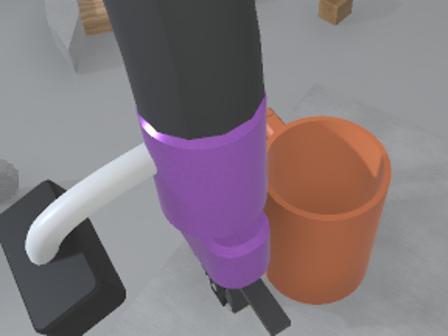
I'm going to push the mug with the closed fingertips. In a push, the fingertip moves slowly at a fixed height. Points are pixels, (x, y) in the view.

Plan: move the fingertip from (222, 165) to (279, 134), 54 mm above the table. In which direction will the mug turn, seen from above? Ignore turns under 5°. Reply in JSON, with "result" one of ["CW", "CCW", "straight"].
{"result": "CW"}
